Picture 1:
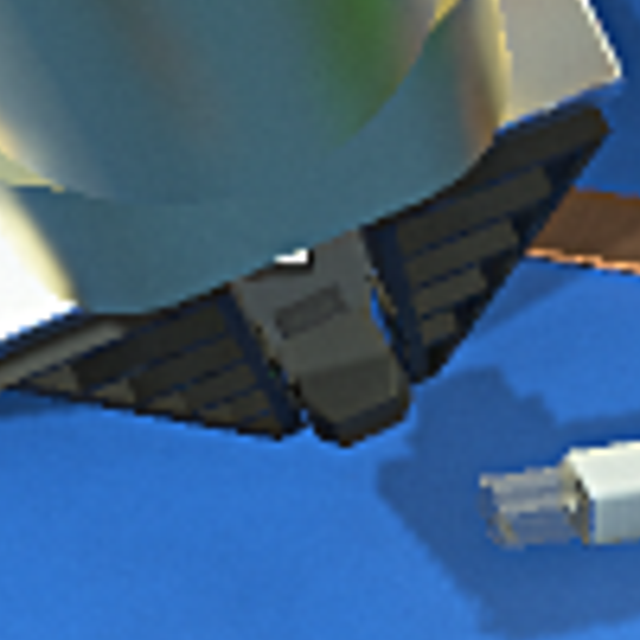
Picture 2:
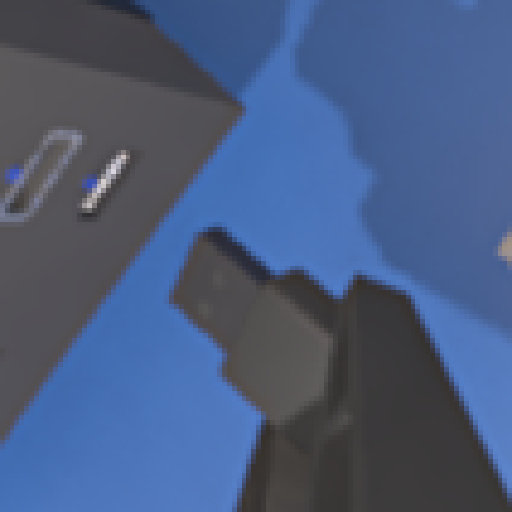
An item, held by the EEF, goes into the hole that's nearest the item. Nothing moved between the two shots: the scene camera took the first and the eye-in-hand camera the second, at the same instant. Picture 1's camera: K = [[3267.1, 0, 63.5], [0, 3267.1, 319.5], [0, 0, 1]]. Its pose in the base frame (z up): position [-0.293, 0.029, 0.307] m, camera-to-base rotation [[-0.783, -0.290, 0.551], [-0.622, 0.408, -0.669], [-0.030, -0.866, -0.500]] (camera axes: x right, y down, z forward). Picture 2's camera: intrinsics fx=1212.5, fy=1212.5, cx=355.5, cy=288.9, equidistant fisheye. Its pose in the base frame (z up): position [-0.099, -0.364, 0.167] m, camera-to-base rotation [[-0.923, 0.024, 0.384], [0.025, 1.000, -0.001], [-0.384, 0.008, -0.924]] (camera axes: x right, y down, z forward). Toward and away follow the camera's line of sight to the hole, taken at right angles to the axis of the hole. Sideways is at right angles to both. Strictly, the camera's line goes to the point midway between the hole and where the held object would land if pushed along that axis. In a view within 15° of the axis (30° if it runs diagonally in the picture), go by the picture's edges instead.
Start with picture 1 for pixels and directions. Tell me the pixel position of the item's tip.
(307, 307)

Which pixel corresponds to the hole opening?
(280, 266)

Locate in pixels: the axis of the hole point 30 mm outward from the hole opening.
(317, 352)

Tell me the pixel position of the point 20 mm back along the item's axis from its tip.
(340, 367)

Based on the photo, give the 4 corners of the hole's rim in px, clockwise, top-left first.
(245, 257), (315, 250), (314, 275), (245, 282)

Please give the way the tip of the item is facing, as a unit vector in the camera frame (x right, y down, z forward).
[-0.21, -0.50, 0.84]

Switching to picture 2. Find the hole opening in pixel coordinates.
(111, 185)

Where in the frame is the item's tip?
(192, 262)

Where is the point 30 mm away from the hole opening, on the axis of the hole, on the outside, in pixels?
(257, 334)

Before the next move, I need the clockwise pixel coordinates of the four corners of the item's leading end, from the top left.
(196, 231), (218, 222), (187, 291), (165, 300)

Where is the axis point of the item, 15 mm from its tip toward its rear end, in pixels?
(274, 335)

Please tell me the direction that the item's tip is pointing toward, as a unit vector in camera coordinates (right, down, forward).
[-0.73, -0.62, 0.28]

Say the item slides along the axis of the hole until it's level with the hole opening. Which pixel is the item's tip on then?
(110, 178)

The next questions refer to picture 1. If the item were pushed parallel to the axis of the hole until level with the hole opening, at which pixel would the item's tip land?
(286, 258)

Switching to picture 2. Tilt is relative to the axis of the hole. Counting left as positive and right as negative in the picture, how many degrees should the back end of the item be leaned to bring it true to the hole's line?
4°

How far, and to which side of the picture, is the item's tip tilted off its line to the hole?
4° to the left

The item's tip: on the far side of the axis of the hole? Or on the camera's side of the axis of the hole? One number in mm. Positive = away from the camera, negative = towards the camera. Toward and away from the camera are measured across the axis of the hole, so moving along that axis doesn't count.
-1.7

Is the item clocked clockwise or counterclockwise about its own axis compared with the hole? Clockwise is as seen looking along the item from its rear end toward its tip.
counterclockwise

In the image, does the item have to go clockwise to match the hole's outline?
Yes.

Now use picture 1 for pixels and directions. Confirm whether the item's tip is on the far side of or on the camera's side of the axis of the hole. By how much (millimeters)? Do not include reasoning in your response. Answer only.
1.0 mm to the camera's side
